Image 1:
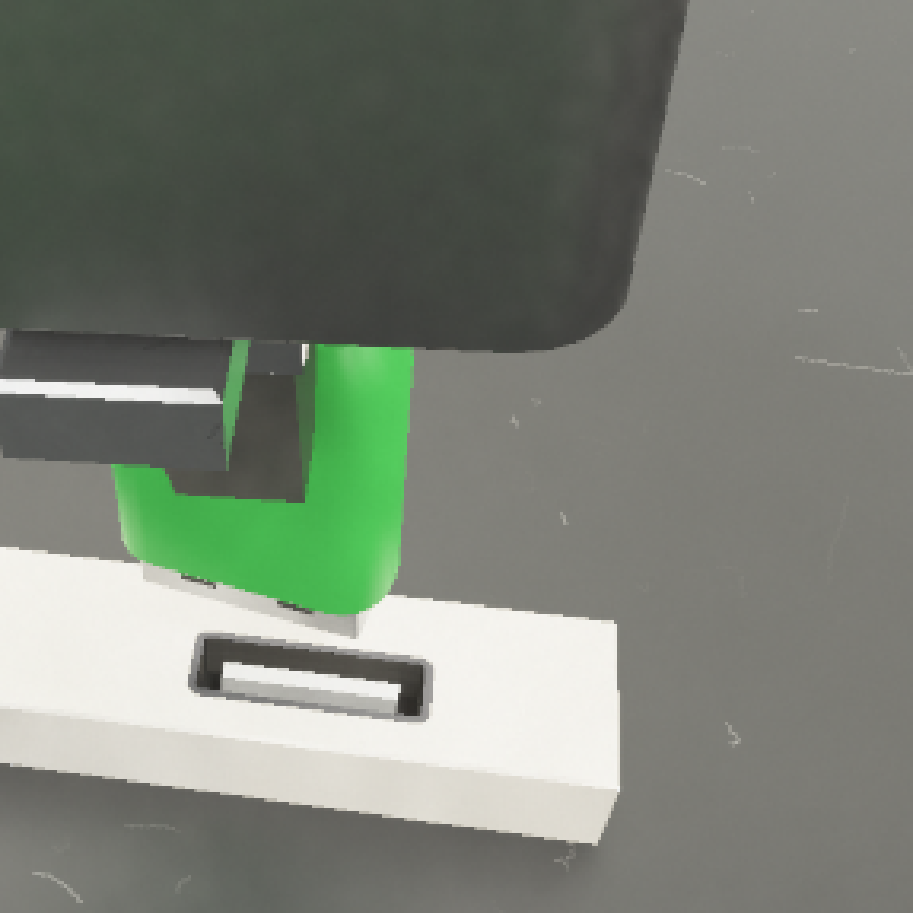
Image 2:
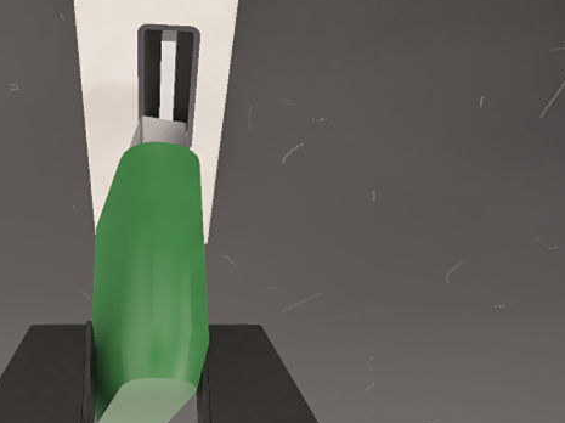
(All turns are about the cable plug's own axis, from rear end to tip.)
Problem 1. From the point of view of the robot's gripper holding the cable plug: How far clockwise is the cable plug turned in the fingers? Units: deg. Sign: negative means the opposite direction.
14

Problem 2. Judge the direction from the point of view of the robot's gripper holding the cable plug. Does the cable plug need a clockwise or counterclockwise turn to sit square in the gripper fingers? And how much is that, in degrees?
counterclockwise, 14 deg

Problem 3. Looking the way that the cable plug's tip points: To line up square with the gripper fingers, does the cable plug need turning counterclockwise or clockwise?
counterclockwise
